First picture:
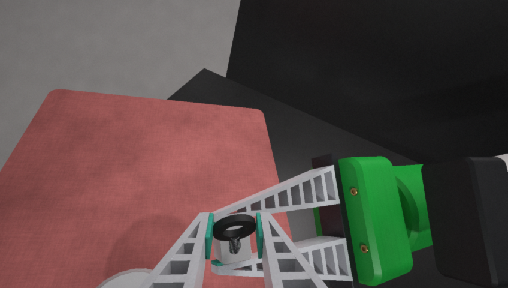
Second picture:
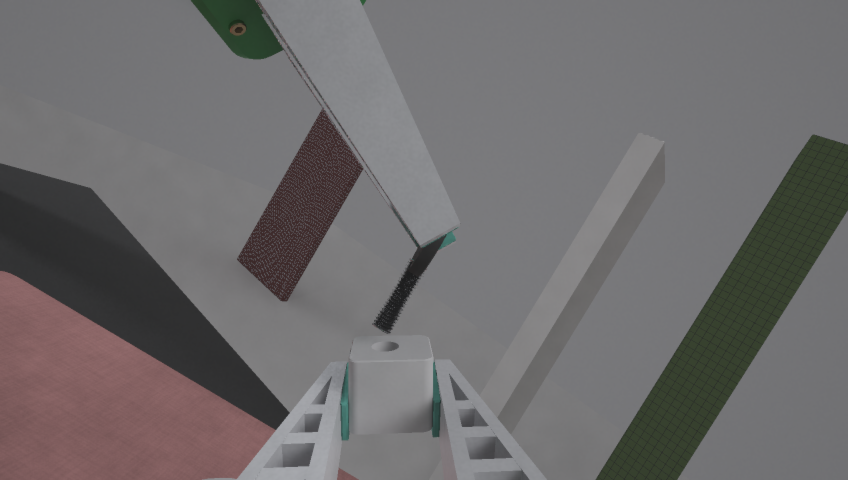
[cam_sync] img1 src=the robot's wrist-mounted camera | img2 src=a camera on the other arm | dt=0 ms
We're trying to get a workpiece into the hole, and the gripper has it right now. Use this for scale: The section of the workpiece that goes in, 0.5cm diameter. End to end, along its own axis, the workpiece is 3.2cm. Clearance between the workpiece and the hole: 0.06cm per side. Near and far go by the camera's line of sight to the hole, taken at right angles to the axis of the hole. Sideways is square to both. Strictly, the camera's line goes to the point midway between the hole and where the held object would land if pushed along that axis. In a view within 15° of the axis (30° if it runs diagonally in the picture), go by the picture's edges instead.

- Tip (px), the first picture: (234, 249)
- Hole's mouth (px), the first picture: (234, 245)
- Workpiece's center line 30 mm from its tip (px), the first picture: (234, 220)
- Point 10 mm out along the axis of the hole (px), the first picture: (241, 248)
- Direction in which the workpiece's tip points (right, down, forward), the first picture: [-0.07, 0.68, 0.73]
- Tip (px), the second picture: (380, 329)
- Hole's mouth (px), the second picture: (385, 346)
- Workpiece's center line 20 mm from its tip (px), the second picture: (424, 252)
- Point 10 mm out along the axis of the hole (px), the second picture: (385, 302)
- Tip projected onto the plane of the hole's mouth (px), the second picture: (380, 344)
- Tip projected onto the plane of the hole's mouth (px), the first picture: (232, 248)
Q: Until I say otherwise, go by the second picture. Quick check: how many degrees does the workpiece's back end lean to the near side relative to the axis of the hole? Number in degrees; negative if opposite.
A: -12
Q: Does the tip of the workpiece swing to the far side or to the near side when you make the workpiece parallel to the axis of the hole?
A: Far side
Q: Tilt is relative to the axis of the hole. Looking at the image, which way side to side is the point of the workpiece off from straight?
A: Left
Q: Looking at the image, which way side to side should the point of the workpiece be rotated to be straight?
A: Right
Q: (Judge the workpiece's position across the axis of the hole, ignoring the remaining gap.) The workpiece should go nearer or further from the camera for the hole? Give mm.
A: Nearer, 1 mm.
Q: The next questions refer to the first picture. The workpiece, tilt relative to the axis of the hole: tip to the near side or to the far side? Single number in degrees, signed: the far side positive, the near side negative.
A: 27
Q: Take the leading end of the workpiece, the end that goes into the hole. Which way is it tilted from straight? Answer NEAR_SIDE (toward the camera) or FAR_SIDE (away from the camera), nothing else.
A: FAR_SIDE
